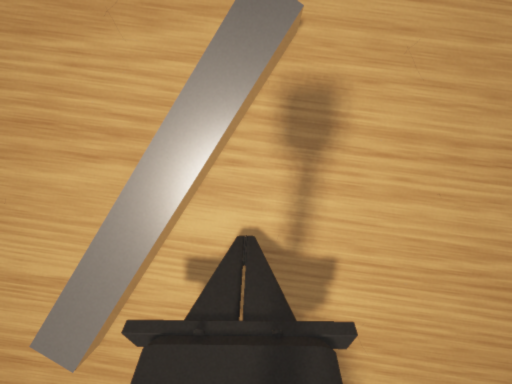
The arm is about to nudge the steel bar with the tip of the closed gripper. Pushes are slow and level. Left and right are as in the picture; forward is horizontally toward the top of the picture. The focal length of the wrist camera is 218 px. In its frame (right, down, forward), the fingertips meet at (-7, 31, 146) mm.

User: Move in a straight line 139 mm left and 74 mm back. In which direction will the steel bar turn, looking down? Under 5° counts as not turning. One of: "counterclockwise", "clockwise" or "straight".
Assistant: clockwise
